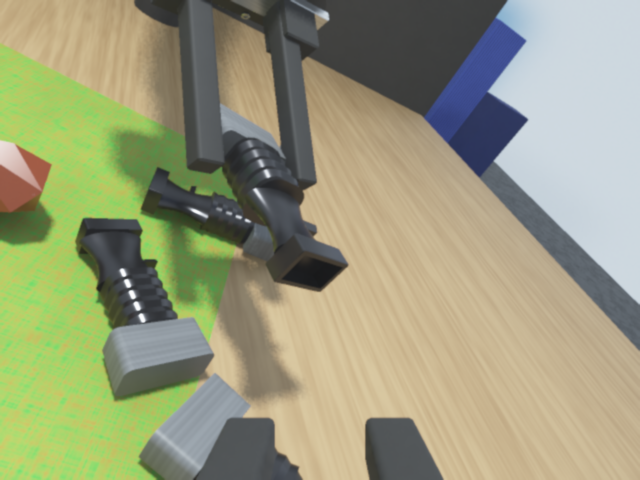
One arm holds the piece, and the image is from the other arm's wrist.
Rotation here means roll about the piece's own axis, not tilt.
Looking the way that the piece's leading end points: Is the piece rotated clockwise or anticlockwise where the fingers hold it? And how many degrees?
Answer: Anticlockwise, 13 degrees
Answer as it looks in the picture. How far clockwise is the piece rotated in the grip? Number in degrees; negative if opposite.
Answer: 13
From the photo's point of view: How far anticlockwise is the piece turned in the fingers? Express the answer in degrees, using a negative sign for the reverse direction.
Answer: -13
